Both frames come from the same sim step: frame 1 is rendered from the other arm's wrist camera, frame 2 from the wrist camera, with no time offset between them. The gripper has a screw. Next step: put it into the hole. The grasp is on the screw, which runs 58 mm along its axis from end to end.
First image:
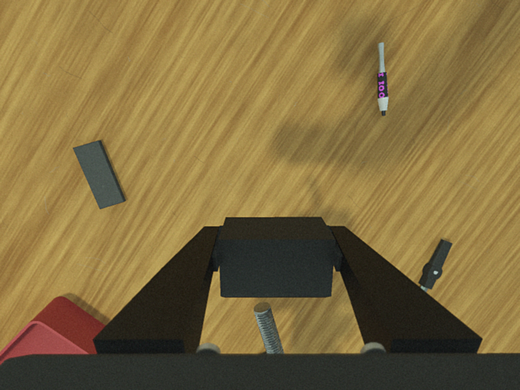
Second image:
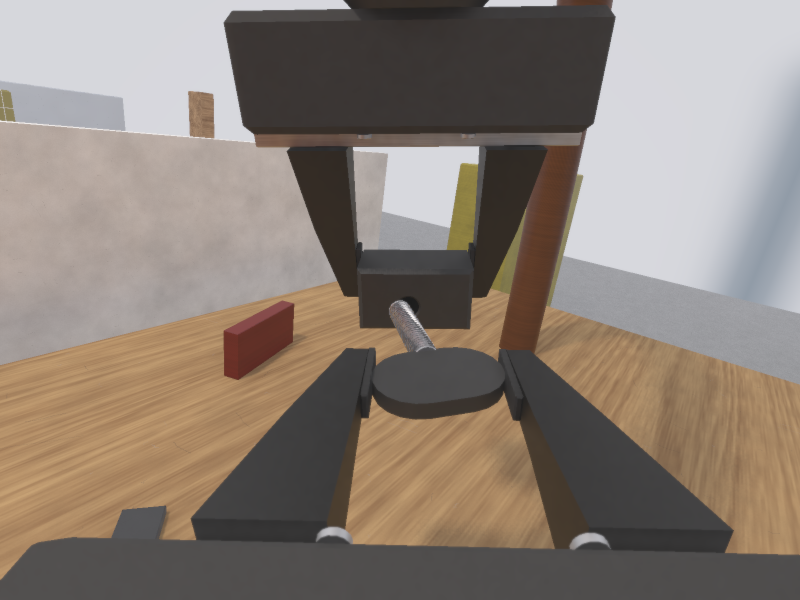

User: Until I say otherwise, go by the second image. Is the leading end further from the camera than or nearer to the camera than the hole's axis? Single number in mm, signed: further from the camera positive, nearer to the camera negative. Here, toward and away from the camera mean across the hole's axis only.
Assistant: -3.9
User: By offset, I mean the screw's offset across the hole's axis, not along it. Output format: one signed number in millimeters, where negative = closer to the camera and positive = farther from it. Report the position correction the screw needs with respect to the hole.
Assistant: 3.9
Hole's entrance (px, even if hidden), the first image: x=268, y=279
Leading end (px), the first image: x=261, y=307
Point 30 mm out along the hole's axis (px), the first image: x=267, y=335
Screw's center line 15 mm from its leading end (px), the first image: x=269, y=334
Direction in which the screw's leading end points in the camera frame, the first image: [-0.26, -0.93, -0.25]
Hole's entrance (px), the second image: x=408, y=307
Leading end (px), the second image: x=399, y=310
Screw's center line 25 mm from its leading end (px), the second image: x=417, y=342
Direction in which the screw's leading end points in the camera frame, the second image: [-0.22, -0.38, 0.90]
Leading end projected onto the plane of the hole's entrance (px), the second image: x=400, y=297
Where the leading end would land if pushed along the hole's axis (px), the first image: x=261, y=284
